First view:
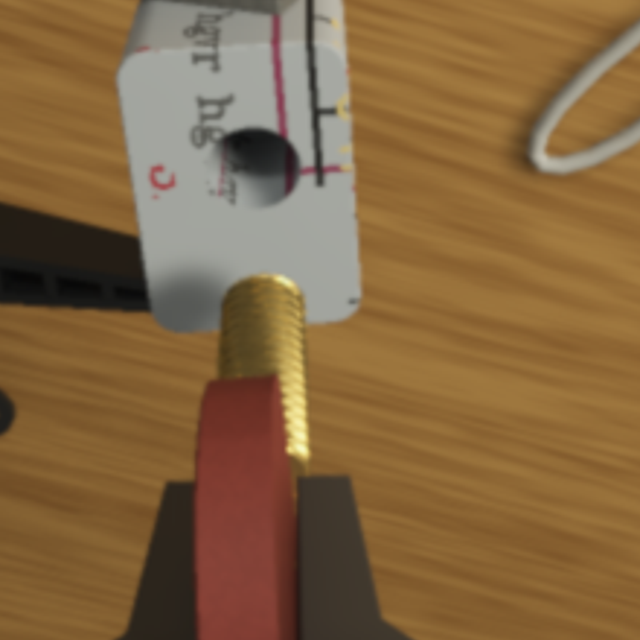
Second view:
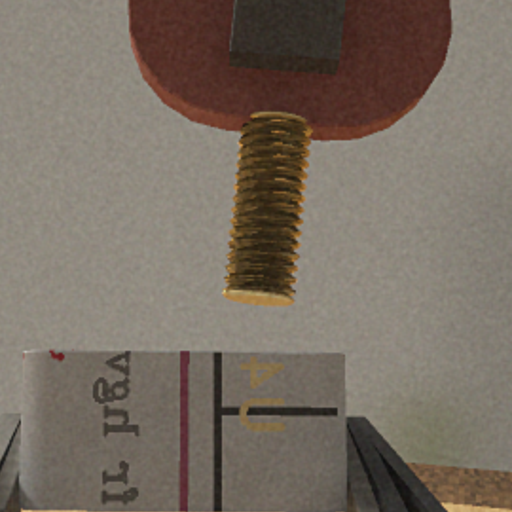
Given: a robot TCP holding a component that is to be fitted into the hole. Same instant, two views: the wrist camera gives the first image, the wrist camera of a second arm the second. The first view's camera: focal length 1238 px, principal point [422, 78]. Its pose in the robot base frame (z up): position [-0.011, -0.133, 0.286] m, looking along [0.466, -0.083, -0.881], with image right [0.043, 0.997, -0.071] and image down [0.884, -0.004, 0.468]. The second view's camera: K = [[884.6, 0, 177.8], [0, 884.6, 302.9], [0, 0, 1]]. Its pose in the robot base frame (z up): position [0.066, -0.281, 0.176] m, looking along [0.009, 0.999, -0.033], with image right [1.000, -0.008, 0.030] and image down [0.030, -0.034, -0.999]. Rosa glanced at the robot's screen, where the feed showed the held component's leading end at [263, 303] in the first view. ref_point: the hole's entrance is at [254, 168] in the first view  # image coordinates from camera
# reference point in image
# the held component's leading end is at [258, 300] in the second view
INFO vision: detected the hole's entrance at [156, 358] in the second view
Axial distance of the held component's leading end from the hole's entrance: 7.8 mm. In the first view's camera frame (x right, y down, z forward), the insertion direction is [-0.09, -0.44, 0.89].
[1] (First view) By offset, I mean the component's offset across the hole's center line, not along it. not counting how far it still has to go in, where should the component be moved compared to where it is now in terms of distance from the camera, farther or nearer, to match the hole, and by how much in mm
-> nearer, 13.3 mm

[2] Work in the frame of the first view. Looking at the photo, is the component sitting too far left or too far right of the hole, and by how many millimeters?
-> Too far right, 2.0 mm

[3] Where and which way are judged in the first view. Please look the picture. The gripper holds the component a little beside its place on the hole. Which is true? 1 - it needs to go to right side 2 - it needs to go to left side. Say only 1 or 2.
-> 2

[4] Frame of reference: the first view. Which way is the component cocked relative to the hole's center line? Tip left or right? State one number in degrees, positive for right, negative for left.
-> -1

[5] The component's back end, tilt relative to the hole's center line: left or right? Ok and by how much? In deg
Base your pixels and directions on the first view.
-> 1 degree right

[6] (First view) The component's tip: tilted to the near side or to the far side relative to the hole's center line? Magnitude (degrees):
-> 6 degrees to the near side

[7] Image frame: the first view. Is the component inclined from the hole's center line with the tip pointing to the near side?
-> Yes
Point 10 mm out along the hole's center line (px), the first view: [250, 215]
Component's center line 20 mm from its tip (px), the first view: [261, 438]
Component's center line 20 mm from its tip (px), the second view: [273, 156]
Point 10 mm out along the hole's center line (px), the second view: [157, 283]
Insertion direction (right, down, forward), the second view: [-0.01, 0.99, -0.13]
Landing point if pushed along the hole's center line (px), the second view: [258, 359]
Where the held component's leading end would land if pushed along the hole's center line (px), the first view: [265, 264]
